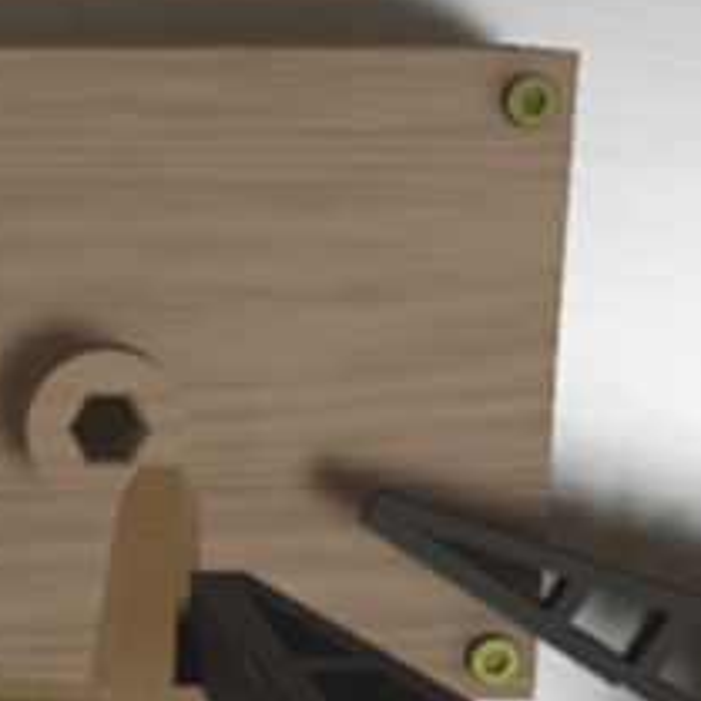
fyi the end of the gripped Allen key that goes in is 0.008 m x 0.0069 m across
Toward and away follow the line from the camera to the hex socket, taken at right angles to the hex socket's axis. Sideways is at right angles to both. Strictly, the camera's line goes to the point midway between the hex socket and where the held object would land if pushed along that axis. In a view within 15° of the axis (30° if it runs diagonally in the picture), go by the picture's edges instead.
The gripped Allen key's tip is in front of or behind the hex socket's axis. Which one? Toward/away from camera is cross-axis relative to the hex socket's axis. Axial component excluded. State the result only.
behind
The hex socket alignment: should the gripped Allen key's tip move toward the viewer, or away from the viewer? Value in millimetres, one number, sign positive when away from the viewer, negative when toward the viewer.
-2.5
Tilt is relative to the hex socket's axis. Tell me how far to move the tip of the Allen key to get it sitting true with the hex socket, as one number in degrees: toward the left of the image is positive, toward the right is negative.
8°
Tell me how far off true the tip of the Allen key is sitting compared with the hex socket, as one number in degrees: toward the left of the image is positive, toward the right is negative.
-8°
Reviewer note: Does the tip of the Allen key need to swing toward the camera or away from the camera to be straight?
The tip needs to swing 6° toward the camera.
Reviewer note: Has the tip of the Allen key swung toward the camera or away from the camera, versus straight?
The tip has swung 6° away from the camera.
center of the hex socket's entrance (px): [107, 429]
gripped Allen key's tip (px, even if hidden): [160, 498]
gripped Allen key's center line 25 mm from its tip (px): [154, 567]
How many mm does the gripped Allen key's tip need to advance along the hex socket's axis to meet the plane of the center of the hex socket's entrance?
Hard to tell when looking along the axis: probably 18 to 41 mm. A look from the side would settle it.
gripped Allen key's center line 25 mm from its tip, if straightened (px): [206, 572]
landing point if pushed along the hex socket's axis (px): [126, 443]
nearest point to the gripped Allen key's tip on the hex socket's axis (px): [139, 483]
